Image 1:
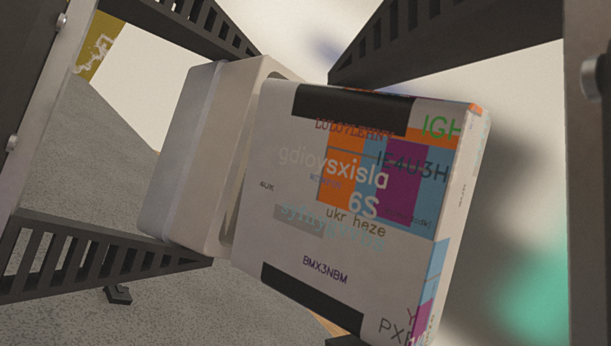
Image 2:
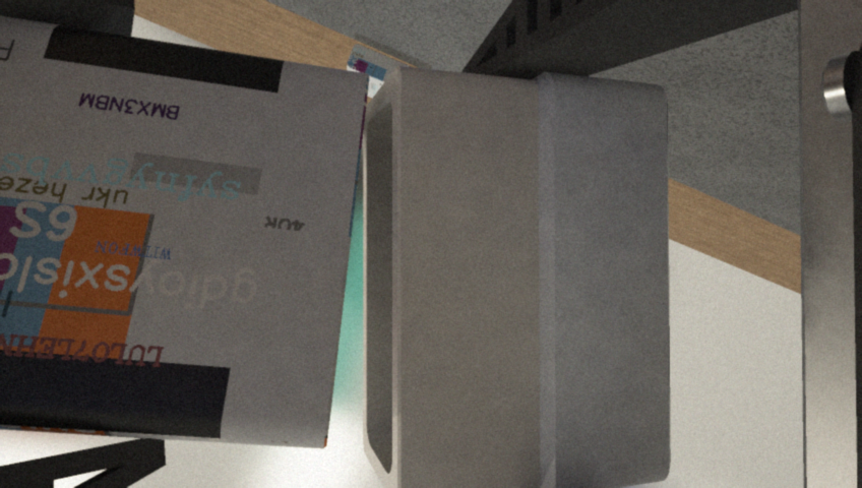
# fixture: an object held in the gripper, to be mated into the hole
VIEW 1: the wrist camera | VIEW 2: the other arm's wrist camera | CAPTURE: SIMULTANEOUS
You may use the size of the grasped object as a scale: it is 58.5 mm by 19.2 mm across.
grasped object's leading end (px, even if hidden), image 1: x=266, y=175
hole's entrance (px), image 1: x=267, y=163
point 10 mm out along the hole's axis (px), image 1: x=287, y=165
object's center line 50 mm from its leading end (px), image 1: x=414, y=224
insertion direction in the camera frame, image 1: [-0.70, -0.08, 0.71]
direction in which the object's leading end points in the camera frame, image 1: [-0.77, -0.23, 0.60]
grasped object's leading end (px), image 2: x=349, y=254
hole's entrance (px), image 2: x=378, y=282
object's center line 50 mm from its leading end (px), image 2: x=11, y=217
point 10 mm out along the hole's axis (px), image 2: x=318, y=283
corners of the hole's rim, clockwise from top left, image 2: x=392, y=91, x=392, y=482, x=366, y=439, x=366, y=121
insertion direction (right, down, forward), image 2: [0.95, 0.00, 0.31]
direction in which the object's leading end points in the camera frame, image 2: [0.98, 0.11, 0.14]
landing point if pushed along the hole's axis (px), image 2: x=382, y=254
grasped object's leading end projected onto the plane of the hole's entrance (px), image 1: x=256, y=173

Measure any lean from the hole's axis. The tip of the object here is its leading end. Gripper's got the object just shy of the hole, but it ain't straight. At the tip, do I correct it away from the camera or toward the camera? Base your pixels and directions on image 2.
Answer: Away

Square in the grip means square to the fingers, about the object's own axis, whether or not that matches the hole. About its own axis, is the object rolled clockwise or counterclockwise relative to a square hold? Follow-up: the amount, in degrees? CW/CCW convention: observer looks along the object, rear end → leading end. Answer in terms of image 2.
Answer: counterclockwise, 2°

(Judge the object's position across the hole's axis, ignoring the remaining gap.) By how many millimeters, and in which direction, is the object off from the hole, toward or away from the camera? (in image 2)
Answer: 3 mm toward the camera

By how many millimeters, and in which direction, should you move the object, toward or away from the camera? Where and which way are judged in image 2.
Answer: 3 mm away from the camera

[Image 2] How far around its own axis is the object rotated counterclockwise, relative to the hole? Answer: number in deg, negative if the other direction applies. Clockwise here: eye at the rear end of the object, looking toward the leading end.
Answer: 15

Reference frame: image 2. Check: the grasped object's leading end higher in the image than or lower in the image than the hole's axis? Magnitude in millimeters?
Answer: higher, 5 mm

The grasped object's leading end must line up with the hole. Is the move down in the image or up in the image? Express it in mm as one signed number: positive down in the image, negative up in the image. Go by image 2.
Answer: 5

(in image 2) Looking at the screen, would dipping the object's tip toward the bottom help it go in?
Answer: No

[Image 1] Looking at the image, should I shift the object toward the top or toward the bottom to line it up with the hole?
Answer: Shift it toward the top of the image.

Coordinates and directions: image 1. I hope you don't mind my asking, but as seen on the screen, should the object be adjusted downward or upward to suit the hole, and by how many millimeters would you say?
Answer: Upward, 4 mm

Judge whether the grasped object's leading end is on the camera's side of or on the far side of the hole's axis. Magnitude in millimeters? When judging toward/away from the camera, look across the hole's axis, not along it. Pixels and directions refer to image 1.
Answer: camera's side, 4 mm

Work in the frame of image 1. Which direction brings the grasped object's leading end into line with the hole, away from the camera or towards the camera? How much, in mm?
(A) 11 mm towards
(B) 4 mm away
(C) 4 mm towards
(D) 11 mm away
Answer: B
